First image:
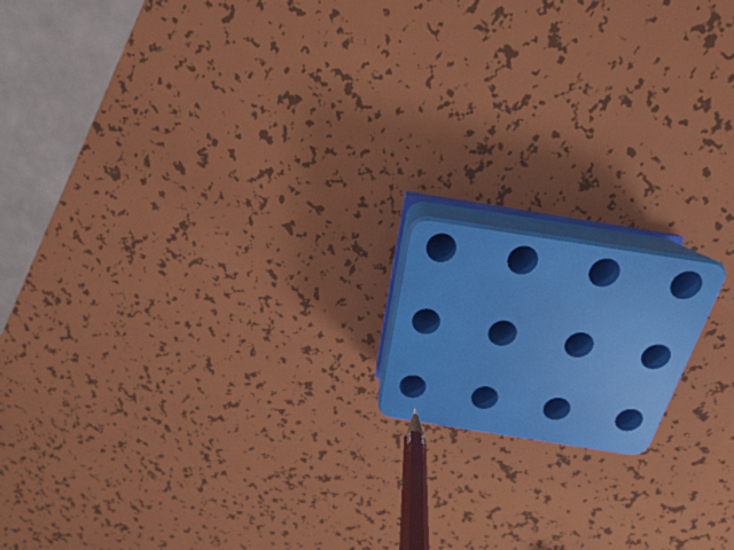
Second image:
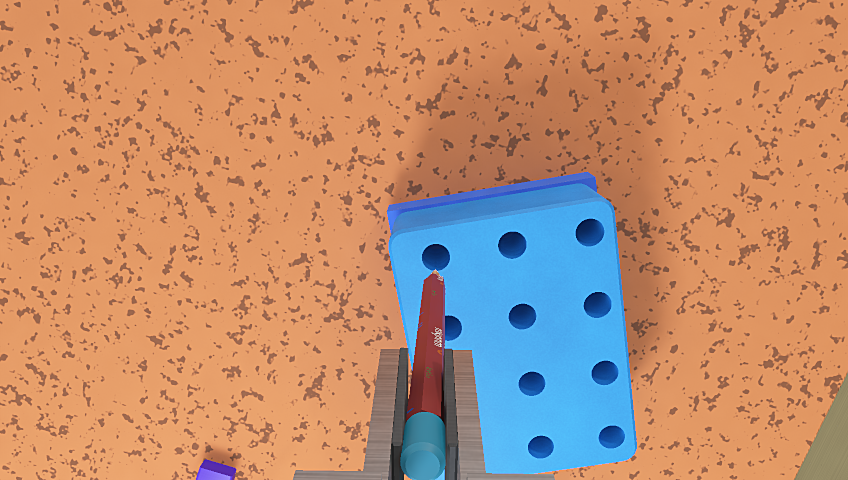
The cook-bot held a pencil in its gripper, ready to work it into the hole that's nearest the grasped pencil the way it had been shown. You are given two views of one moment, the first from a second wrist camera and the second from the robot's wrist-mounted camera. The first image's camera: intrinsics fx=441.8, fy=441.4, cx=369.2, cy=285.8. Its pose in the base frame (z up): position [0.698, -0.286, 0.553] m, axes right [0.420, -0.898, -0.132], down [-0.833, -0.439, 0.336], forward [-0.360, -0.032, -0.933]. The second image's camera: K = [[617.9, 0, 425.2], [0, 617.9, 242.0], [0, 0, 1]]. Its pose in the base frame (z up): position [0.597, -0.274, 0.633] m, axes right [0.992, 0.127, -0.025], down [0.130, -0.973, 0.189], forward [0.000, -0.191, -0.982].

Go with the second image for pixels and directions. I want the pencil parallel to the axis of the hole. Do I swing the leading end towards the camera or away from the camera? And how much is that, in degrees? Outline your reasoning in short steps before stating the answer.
If it were straight, the pencil would be seen about 18° from end-on
It's seen about 16° from end-on
Its back end leans 18 - 16 = 2° towards the camera, so its leading end points away from the camera
Final answer: Towards, 2°
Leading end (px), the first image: [415, 409]
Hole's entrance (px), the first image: [412, 386]
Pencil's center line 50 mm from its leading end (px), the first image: [414, 515]
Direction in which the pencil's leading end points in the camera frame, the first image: [0.10, -0.36, 0.93]
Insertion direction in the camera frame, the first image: [0.06, -0.35, 0.94]
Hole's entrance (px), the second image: [435, 257]
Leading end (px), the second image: [435, 270]
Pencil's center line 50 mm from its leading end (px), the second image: [432, 315]
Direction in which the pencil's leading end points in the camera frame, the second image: [0.03, -0.22, 0.97]
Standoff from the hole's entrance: 15.4 mm
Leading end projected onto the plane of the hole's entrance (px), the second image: [435, 259]
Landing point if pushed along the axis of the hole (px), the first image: [413, 387]
